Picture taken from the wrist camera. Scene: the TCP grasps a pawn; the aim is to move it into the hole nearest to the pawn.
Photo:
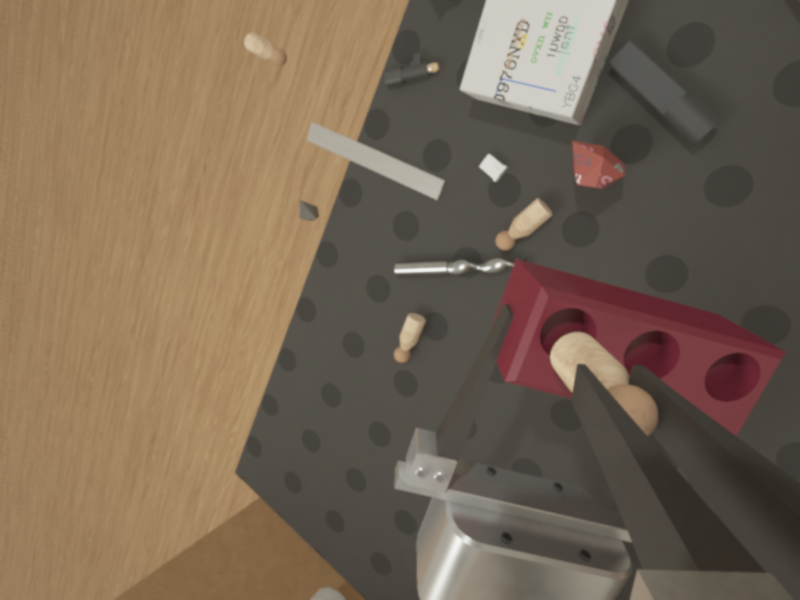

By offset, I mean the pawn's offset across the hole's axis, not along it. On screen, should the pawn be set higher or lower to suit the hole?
higher

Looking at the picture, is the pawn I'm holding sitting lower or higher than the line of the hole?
lower

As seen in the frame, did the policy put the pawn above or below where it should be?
Below

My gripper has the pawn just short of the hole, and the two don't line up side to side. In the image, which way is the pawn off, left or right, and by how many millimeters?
Left, 1.3 mm
